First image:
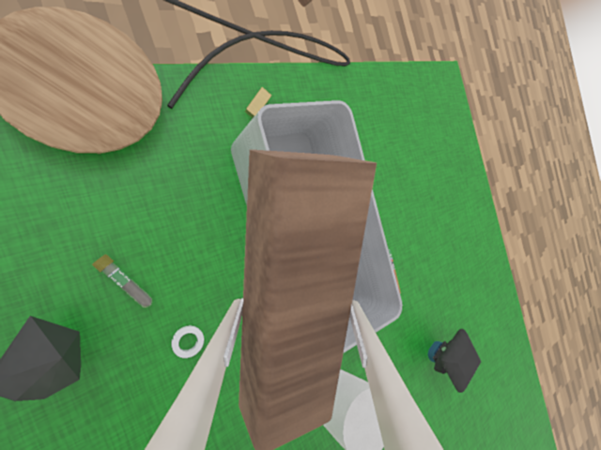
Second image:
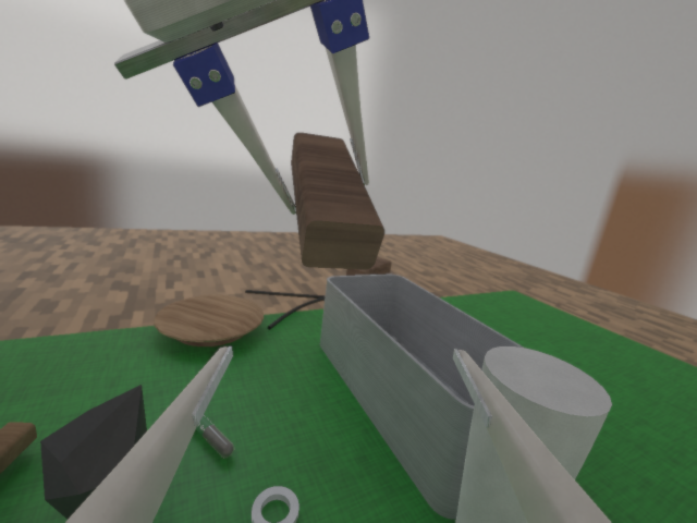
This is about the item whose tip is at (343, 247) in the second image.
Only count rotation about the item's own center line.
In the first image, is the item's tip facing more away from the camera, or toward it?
Away
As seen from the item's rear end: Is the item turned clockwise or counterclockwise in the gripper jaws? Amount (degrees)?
28.5° counterclockwise
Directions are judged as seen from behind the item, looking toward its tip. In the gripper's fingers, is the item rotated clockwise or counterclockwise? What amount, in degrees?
28.5° counterclockwise
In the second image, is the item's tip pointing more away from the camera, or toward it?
Toward
